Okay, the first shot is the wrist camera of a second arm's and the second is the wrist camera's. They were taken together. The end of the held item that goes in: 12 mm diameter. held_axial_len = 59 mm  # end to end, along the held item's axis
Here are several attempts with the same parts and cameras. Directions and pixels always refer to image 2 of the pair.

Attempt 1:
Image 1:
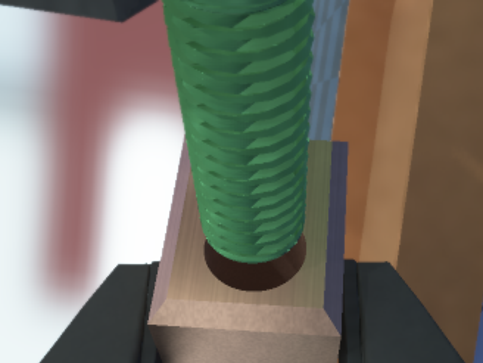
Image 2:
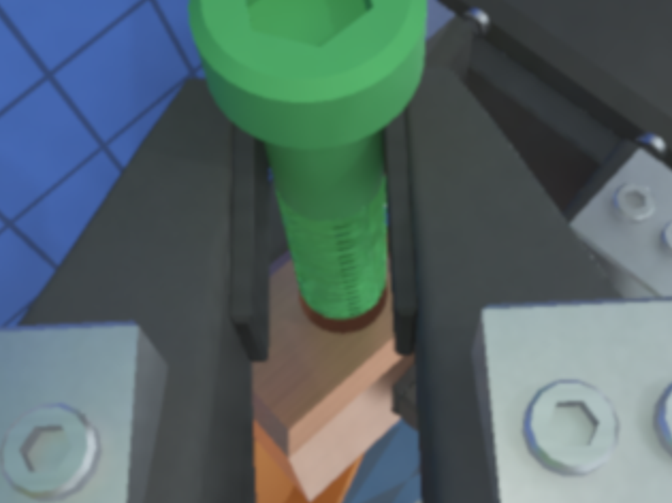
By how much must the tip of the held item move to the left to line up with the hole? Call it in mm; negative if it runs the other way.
0.0
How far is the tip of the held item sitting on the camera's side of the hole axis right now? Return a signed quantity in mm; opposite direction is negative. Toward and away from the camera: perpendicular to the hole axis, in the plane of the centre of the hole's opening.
0.0

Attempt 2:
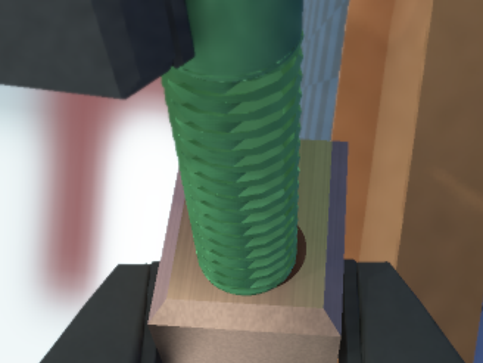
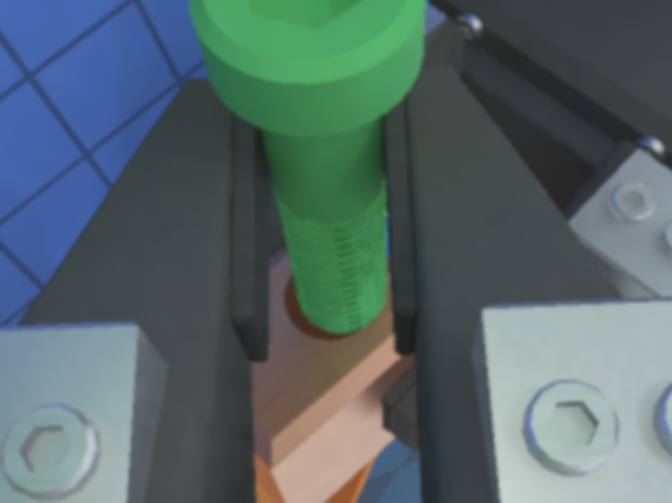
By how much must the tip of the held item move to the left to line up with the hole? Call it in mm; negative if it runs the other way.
1.6
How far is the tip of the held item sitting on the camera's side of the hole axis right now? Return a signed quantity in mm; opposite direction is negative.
-0.1

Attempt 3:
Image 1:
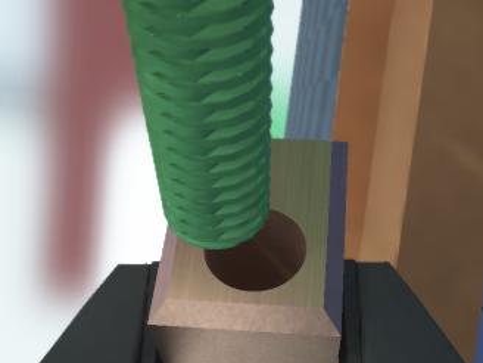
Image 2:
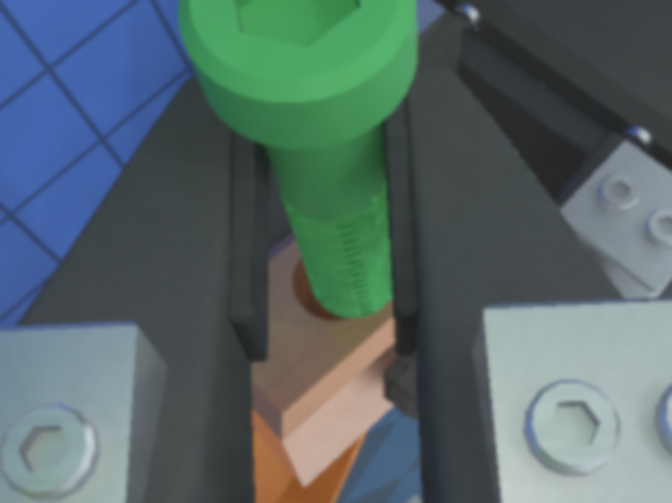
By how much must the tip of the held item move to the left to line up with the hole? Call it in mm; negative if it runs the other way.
2.6
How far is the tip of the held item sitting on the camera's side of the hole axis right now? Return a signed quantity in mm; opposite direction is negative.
3.0
